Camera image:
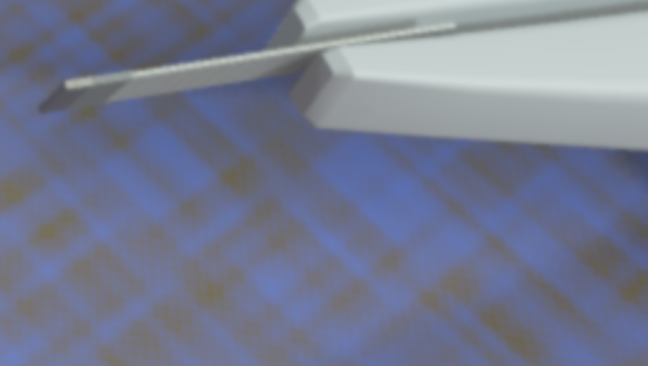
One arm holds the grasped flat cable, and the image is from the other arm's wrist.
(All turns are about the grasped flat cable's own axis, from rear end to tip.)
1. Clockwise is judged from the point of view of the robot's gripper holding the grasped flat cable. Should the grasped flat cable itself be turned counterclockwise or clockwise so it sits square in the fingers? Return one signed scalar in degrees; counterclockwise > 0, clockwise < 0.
-18

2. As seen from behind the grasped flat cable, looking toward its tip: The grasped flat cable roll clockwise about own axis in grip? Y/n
no

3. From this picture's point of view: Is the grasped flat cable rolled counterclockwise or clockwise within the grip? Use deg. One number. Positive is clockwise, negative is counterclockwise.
18

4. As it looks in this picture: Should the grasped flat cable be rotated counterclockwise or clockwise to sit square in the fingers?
counterclockwise
